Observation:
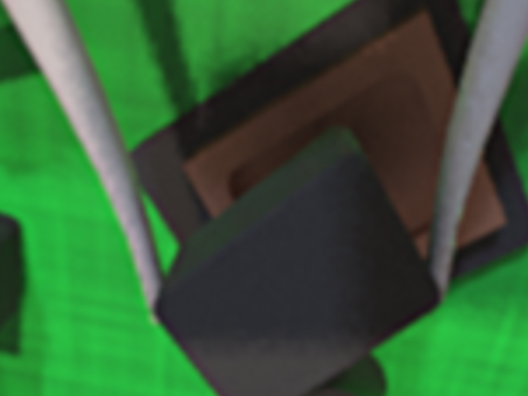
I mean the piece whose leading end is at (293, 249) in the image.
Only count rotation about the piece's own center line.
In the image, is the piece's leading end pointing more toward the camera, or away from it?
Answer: Away
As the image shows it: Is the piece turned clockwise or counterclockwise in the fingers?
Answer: Counterclockwise
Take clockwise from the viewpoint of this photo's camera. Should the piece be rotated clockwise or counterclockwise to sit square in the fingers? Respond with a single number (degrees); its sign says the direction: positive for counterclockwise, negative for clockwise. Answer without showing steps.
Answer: -31.4
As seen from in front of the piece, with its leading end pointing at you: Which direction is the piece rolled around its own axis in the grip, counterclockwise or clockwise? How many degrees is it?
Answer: 31.4° clockwise
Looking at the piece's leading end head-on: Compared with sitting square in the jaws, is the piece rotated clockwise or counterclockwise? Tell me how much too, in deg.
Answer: 31.4° clockwise
